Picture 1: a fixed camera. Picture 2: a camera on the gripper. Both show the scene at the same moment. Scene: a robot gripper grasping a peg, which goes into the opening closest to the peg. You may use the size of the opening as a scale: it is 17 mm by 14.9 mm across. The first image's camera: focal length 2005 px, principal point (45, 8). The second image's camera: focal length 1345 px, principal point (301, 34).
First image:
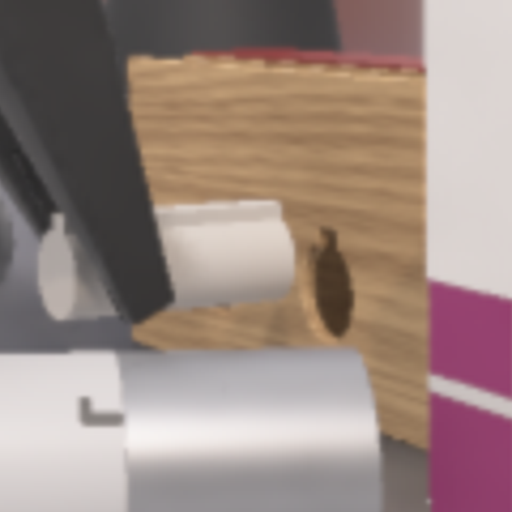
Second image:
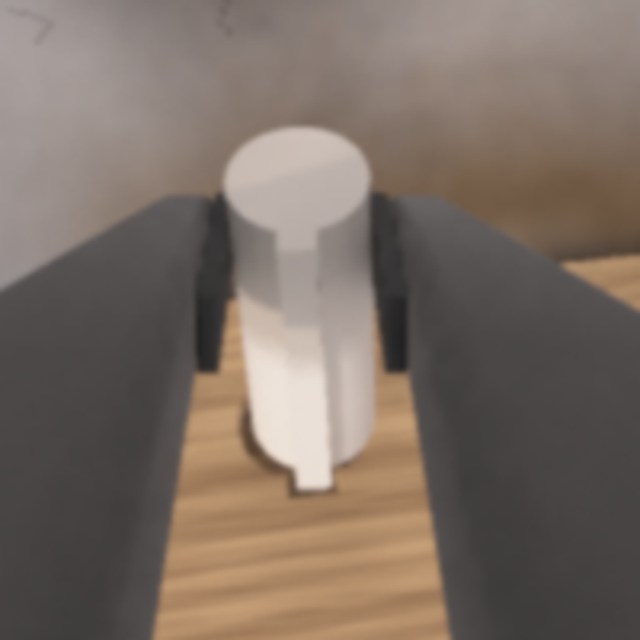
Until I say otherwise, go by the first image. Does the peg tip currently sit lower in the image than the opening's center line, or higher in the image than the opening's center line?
Higher
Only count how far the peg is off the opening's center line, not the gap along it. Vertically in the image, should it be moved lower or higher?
Lower
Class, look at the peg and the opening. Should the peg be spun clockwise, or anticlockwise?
anticlockwise
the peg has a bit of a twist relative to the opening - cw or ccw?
cw
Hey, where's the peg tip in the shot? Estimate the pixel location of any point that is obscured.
(272, 257)
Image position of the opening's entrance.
(326, 292)
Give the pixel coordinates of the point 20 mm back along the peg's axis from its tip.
(156, 266)
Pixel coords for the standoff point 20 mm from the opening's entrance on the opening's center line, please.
(211, 301)
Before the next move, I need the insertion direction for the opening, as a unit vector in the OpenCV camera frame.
[0.92, -0.02, 0.39]
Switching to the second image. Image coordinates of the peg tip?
(313, 415)
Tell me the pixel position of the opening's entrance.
(304, 419)
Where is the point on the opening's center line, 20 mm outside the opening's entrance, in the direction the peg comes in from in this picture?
(300, 307)
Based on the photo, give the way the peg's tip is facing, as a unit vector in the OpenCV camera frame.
[0.05, 0.77, 0.64]
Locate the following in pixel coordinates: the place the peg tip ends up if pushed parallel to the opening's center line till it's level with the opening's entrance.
(315, 463)
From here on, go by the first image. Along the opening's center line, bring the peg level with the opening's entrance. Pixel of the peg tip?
(324, 253)
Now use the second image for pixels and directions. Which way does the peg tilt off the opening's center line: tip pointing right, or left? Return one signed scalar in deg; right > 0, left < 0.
1
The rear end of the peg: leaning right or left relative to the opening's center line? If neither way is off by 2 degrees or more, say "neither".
neither
